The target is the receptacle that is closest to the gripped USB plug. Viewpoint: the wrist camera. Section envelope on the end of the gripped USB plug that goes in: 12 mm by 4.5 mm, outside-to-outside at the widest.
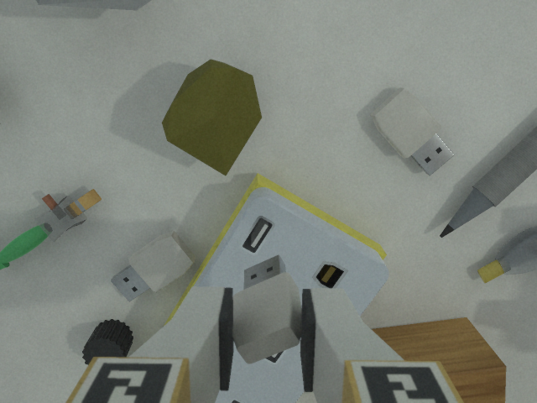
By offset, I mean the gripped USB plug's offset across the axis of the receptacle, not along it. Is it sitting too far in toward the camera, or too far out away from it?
Too far out away from it

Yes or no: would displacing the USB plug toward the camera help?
Yes

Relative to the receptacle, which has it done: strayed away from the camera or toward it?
away

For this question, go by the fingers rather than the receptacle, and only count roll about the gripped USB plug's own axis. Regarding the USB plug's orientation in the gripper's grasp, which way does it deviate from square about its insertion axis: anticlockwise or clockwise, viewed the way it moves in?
Anticlockwise

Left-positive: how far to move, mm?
2 mm

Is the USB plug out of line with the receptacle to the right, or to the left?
right

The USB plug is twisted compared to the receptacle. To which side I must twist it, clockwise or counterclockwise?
Counterclockwise

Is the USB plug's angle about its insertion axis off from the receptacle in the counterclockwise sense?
No.

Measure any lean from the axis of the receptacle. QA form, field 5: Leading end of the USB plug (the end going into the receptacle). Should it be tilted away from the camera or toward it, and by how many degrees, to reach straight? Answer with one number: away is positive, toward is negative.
10°

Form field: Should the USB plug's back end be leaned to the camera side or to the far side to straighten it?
The back end should be leaned 10° to the camera side.
